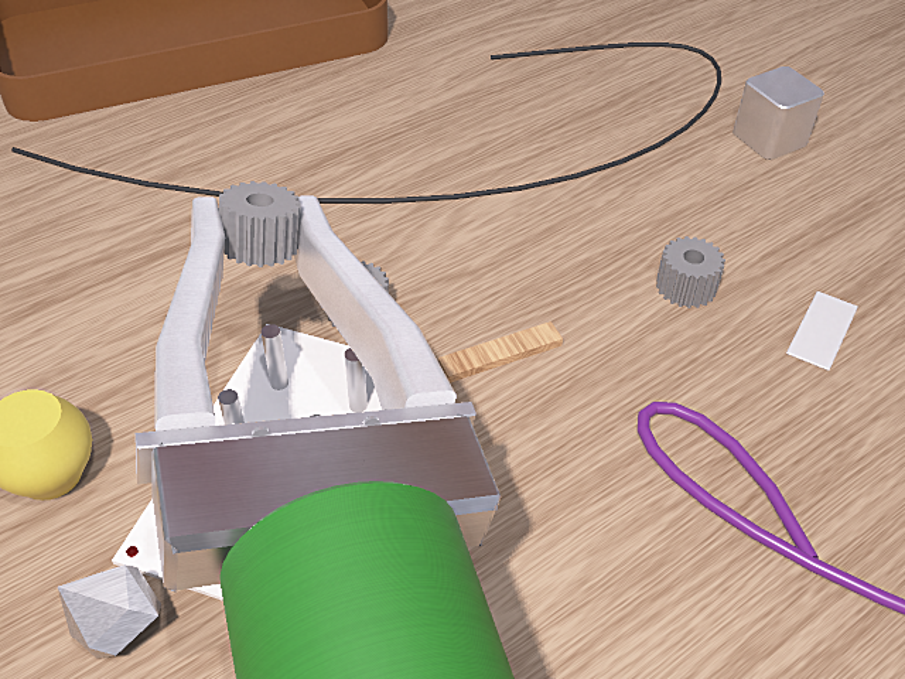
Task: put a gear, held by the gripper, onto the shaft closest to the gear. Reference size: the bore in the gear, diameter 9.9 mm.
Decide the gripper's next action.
Swing the gear's top 9.5° to the left and 9.9° nearer to the camera, pivoting on its bottom. Move the gear 1.0 mm to the left. Then guide it straight on.
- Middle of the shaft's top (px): (270, 331)
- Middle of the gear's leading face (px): (258, 246)
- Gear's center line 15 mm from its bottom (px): (259, 211)
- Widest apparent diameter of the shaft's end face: 19 px
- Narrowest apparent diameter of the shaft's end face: 14 px
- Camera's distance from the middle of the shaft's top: 41.7 cm
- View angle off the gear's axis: 59.1°
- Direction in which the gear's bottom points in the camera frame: [-0.14, 0.80, 0.58]
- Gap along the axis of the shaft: 46.3 mm
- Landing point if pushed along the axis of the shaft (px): (273, 331)
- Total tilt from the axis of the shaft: 13.7°
